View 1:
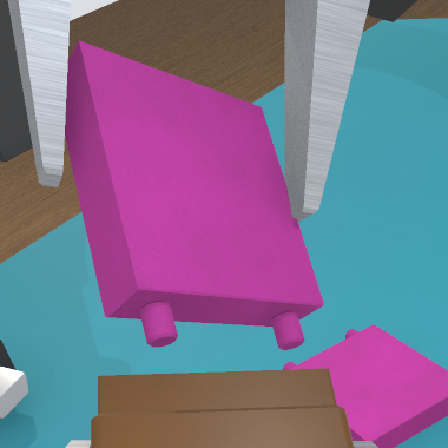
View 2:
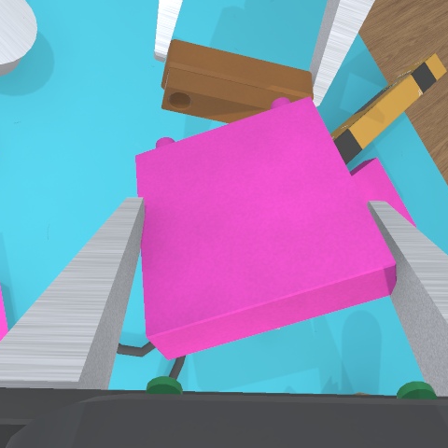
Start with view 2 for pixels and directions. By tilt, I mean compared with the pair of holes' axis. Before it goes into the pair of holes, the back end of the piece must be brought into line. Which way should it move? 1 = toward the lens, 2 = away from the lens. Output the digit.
2
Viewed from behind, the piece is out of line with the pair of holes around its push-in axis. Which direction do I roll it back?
Clockwise
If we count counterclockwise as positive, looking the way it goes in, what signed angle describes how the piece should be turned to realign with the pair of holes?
-30°
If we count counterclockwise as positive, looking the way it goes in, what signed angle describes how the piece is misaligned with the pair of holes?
30°
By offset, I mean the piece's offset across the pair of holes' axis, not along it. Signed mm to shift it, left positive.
-5 mm
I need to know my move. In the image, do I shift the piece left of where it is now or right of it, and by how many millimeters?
Right of it, 5 mm
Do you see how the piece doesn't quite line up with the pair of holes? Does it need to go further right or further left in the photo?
It needs to go further right.
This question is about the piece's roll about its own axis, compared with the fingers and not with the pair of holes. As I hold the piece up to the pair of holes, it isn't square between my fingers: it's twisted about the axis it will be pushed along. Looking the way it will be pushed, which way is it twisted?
Counterclockwise
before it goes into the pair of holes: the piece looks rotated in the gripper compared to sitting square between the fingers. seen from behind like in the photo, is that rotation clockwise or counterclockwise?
counterclockwise
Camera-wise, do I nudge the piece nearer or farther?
farther
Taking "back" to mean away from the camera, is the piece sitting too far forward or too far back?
too far forward
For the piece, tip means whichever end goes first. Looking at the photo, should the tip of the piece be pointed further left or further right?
It should be pointed further right.
